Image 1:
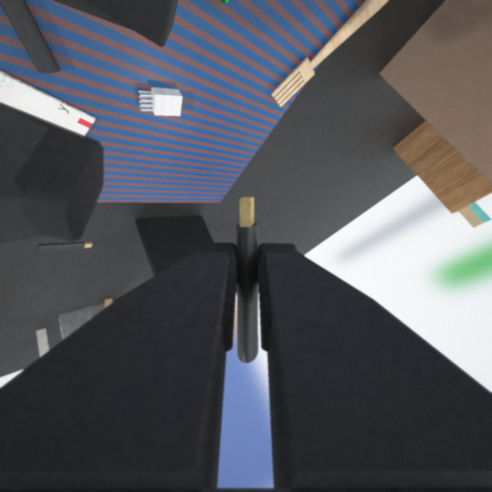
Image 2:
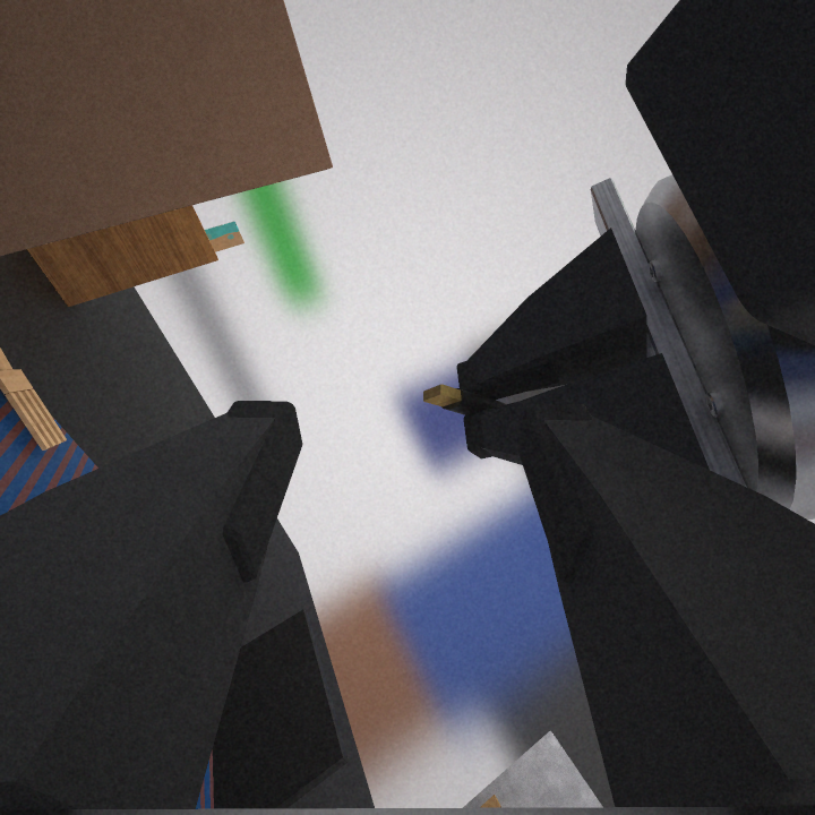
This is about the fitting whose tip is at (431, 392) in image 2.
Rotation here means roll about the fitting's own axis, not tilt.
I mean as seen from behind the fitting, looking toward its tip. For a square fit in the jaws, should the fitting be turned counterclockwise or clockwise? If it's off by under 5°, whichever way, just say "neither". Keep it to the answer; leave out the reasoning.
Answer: clockwise
